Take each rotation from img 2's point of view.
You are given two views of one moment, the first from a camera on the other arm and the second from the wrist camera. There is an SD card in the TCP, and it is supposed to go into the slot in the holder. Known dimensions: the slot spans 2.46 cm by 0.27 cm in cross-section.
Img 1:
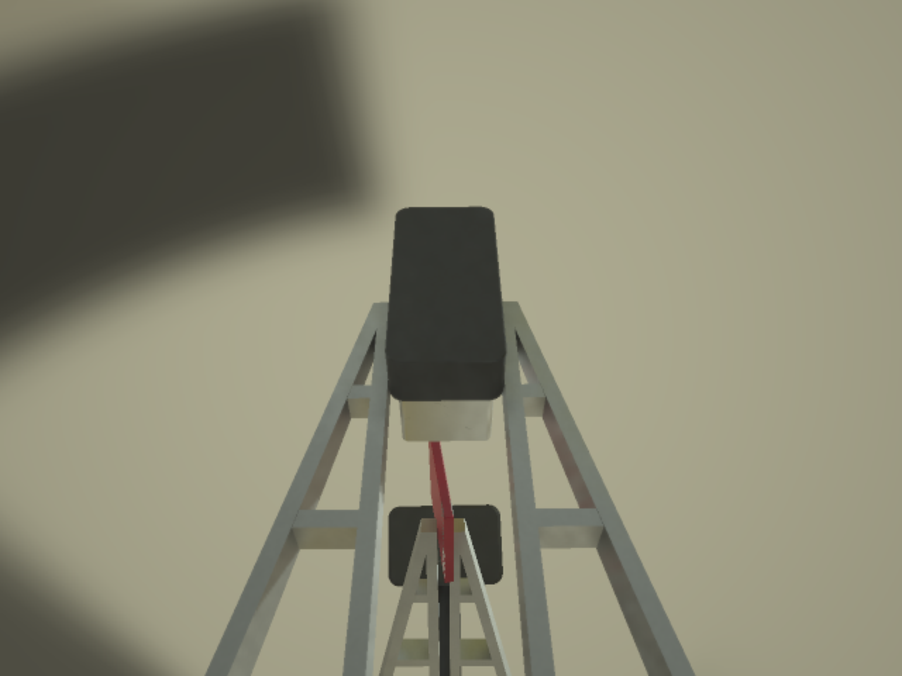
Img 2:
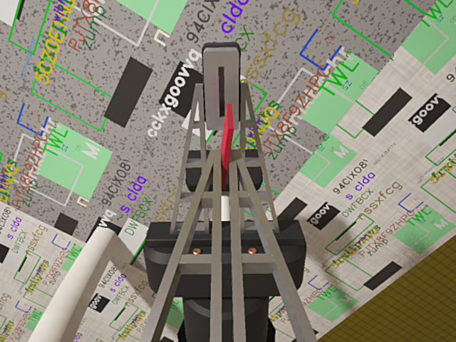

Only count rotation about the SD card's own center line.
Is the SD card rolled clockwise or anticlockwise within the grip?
clockwise
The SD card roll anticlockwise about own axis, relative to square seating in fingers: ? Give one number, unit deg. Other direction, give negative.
-8.7
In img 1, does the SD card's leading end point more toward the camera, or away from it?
toward
